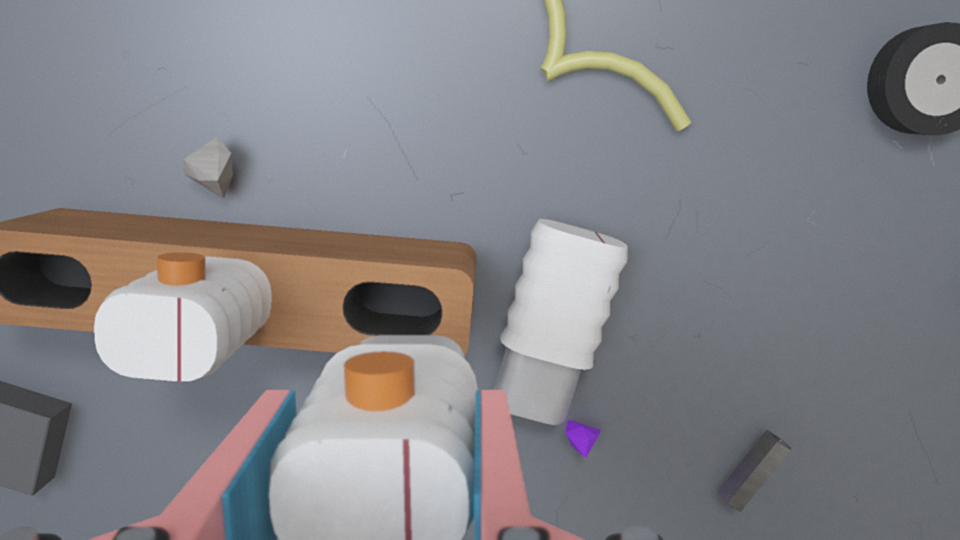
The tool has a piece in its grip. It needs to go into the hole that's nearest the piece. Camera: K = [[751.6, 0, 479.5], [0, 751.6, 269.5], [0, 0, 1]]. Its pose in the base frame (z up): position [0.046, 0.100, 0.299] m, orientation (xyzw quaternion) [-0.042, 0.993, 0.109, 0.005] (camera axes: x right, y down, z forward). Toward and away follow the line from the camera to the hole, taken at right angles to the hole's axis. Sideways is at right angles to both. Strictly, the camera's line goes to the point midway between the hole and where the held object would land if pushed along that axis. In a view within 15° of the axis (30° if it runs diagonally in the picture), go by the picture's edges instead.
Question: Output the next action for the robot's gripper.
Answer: Turn the piece 5 degrees clockwise, as seen from its back end. Move the piece 10 mm to the left and 6 mm further from the camera. Then slide it straight in.
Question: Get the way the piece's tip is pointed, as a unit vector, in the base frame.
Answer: [0.02, 0.00, -1.00]
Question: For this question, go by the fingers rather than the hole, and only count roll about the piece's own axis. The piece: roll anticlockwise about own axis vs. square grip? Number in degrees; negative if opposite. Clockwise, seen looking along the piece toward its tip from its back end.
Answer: 0
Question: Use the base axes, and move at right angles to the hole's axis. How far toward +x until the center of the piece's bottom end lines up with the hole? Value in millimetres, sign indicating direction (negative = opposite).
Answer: 12
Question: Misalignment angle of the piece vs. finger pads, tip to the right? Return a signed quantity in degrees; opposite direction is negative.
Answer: 0
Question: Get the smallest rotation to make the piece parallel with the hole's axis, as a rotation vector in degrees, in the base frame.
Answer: [0, 1, 0]
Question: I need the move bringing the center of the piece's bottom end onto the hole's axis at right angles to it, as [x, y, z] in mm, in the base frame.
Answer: [11.7, 2.5, 0.0]
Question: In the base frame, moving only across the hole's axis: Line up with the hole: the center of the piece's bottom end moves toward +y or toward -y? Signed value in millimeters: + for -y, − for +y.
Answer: -2
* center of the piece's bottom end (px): (408, 360)
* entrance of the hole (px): (392, 310)
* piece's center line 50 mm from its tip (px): (386, 442)
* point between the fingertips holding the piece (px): (387, 439)
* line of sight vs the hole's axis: 17 degrees
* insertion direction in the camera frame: [0.02, -0.22, 0.98]
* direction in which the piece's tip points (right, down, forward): [0.00, -0.22, 0.98]
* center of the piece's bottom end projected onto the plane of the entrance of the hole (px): (427, 306)
